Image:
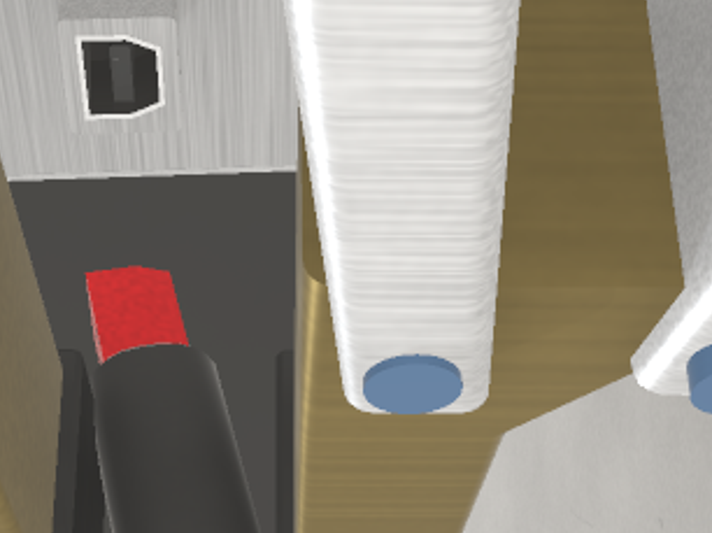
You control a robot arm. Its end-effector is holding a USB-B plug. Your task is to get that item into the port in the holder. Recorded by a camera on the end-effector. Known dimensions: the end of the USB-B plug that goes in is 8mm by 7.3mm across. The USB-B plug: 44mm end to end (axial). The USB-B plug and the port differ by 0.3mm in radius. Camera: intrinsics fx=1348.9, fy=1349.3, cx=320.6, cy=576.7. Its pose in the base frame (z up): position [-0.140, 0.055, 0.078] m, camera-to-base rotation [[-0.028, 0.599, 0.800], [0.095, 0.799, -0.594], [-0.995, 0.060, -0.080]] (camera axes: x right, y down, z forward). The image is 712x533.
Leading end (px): [130, 299]
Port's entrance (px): [121, 77]
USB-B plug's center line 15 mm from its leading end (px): [159, 424]
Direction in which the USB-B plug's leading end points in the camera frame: [-0.24, -0.81, 0.54]
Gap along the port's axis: 38.9 mm
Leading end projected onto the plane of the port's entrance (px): [128, 77]
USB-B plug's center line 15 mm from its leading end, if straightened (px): [131, 411]
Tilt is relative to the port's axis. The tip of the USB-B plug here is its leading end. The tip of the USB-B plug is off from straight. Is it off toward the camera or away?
toward
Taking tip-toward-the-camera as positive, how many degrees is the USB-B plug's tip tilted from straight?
6 degrees
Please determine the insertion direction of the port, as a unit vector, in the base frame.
[0.08, -1.00, 0.00]
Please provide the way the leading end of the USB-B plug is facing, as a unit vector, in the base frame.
[-0.04, -0.99, 0.15]
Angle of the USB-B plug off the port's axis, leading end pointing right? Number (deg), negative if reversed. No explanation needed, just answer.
-9
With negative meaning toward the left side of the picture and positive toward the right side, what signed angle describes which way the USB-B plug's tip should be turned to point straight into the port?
+9°
